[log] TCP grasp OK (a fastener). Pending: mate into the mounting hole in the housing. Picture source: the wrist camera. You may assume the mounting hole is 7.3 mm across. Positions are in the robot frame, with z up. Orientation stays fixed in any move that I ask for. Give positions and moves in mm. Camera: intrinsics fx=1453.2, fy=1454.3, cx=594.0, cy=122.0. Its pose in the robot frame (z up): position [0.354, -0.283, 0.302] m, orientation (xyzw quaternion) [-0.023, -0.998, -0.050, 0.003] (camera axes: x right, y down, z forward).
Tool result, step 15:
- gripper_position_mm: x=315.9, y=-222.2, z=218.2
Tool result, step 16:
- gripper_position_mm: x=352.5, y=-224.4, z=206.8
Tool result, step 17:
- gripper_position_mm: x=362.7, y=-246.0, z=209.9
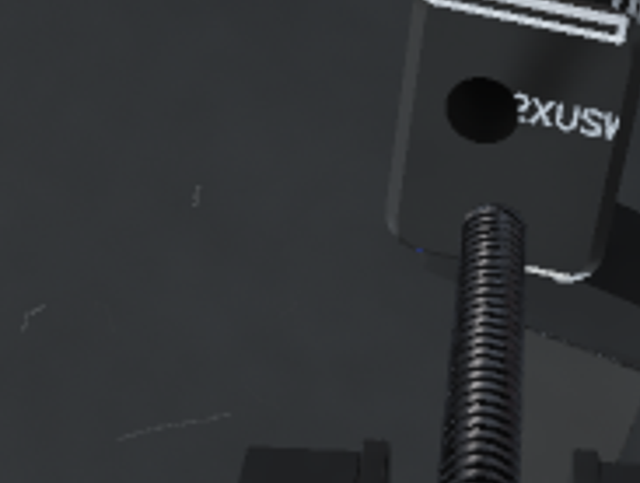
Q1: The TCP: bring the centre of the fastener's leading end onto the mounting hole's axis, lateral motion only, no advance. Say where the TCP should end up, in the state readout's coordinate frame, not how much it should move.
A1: x=365.6, y=-250.7, z=211.5
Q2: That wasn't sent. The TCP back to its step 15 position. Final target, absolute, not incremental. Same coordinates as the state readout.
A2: x=315.9, y=-222.2, z=218.2
